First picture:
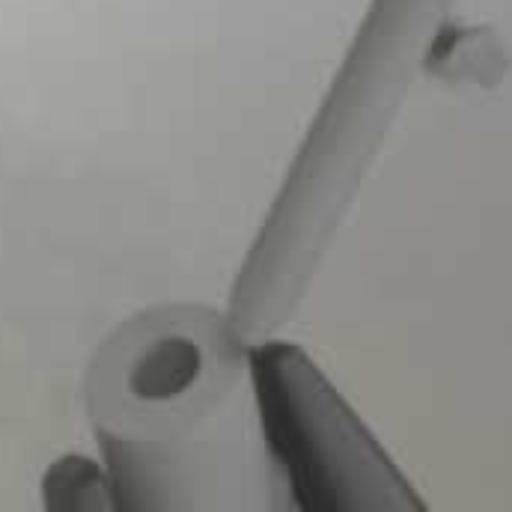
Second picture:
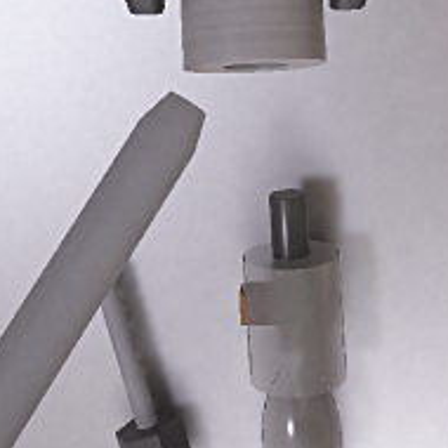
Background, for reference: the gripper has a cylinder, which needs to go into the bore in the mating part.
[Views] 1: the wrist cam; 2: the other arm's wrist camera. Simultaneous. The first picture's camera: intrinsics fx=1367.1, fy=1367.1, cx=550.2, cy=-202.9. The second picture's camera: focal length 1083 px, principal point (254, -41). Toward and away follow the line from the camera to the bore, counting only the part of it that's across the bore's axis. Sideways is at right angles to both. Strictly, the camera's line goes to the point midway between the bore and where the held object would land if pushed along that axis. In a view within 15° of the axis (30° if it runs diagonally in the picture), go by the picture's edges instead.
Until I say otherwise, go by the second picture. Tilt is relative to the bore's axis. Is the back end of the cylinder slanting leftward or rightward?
It slants leftward.
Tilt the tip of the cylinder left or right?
Left
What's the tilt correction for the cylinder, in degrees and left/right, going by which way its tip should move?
34° left
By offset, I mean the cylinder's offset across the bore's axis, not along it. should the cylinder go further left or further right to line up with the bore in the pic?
further right
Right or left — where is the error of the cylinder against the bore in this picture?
Left
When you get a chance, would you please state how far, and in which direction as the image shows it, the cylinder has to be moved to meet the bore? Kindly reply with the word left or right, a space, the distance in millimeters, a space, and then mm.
right 7 mm
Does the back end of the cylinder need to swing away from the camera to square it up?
Yes
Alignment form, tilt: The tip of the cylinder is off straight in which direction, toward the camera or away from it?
The tip is off straight by 4° away from the camera.
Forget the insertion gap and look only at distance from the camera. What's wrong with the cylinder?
Too close to the camera.
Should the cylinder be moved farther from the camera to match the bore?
Yes
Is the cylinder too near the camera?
Yes
